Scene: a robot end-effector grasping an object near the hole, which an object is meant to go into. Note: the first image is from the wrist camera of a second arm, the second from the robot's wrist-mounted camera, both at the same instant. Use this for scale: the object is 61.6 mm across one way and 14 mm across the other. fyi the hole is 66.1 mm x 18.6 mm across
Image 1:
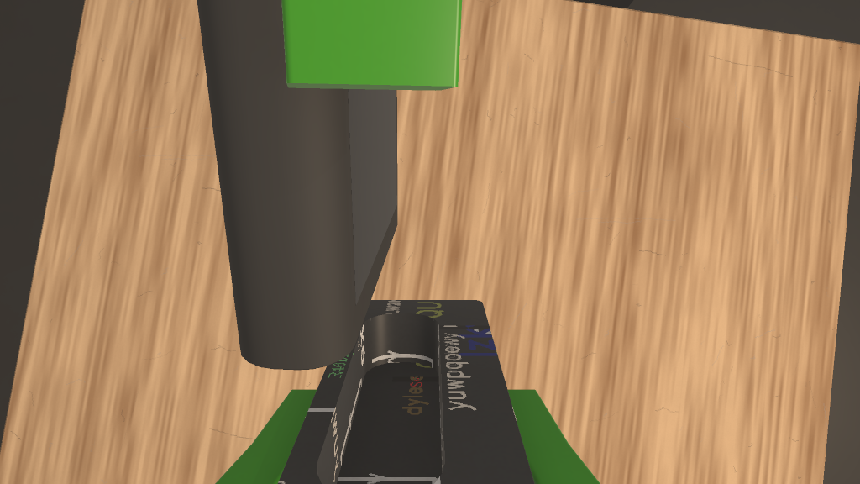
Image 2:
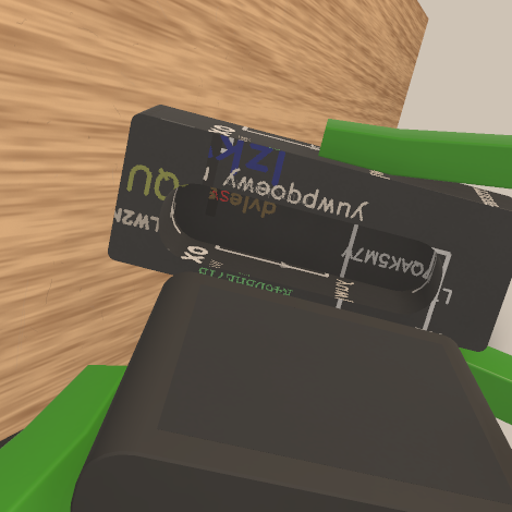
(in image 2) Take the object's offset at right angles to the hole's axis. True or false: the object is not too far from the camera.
False

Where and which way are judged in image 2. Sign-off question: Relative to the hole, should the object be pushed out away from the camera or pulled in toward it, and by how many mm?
In toward the camera, 9 mm

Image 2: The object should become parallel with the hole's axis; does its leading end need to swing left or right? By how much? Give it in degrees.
6° right

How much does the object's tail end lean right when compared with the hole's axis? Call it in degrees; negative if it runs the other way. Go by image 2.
6

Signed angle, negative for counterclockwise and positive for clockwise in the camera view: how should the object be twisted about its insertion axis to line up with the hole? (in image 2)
-3°

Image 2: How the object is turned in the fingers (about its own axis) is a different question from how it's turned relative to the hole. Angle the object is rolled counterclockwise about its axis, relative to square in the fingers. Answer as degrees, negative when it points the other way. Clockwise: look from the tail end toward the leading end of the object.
-17

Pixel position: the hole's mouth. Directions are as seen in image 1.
[393, 376]

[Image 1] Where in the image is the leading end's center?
[341, 268]

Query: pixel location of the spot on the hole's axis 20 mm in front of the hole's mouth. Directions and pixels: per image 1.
[391, 277]

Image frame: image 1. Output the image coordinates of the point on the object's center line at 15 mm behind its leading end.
[337, 182]

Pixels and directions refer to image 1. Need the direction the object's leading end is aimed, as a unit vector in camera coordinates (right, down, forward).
[-0.01, 0.94, 0.33]

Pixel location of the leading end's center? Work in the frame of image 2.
[313, 335]

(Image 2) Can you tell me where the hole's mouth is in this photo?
[301, 250]

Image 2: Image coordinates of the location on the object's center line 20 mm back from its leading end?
[318, 390]

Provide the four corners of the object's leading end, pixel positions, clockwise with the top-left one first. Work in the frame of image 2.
[167, 264], [468, 340], [445, 399], [150, 329]

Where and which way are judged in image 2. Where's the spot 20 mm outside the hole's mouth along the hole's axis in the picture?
[293, 283]

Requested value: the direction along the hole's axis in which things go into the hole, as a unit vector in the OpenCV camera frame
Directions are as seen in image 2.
[0.02, -0.26, 0.97]

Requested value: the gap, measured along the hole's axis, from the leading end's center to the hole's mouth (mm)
24

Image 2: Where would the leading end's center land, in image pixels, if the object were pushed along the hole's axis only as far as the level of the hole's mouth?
[319, 288]

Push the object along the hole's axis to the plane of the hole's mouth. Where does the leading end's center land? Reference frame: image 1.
[346, 393]
